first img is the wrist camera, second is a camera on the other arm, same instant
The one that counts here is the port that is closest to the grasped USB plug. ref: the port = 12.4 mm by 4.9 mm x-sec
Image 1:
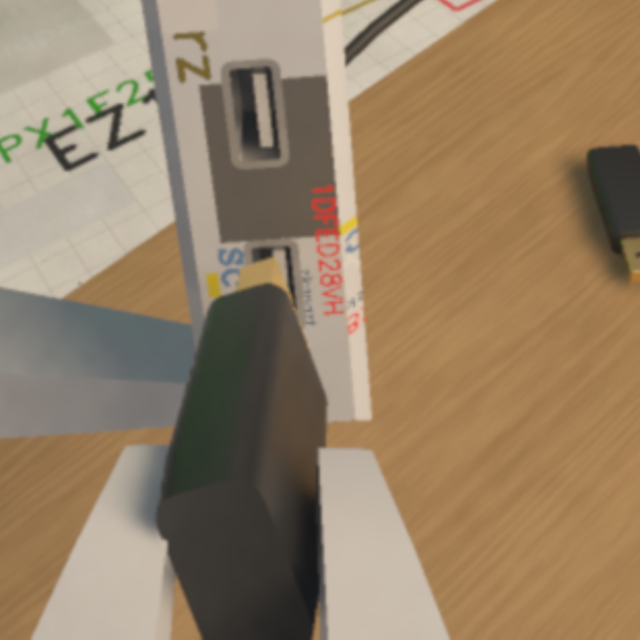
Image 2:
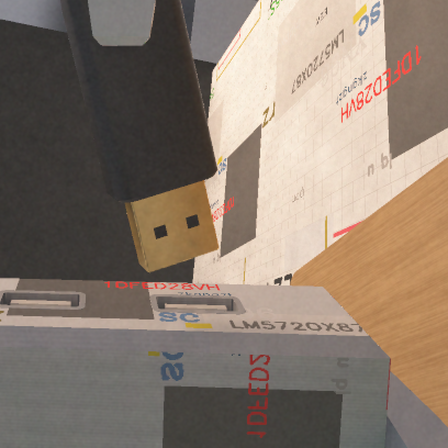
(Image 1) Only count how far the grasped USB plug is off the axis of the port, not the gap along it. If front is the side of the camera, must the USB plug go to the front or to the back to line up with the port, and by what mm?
To the back, 2.9 mm.
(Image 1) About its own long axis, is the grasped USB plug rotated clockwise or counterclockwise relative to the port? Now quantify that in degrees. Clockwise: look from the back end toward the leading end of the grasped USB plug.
Counterclockwise, 15°
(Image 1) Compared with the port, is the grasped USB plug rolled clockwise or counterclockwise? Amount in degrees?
Counterclockwise, 15°
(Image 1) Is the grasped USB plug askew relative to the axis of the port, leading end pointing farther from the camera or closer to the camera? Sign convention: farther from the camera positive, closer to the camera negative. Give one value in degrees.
14
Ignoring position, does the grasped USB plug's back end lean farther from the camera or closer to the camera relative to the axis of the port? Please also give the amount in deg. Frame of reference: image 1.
Closer, 14°
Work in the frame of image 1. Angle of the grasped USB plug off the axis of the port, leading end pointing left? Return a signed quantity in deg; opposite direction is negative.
-4
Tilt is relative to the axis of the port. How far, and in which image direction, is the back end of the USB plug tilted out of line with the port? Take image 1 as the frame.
4° to the left
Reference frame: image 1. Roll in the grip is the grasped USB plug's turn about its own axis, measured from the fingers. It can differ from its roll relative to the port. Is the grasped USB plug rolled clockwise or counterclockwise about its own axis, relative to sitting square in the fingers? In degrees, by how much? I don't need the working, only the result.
Counterclockwise, 20°
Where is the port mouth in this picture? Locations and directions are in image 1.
[275, 287]
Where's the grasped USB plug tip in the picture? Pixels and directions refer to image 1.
[275, 307]
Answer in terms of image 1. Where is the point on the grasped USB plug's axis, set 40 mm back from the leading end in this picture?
[243, 519]
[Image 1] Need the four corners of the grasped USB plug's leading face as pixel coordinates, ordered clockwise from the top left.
[239, 266], [276, 255], [310, 347], [274, 358]
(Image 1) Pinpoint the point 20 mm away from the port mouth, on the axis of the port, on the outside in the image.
[274, 405]
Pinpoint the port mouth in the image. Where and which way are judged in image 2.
[196, 303]
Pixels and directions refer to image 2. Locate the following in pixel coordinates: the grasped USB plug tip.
[179, 257]
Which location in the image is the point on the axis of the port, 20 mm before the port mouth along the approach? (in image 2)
[201, 178]
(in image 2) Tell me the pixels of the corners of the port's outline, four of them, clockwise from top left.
[155, 296], [232, 298], [239, 311], [158, 309]
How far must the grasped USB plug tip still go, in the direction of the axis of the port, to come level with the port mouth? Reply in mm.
7.4 mm
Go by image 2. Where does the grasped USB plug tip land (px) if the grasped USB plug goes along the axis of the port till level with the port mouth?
[177, 302]
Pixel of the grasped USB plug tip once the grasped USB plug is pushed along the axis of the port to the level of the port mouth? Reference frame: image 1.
[275, 267]
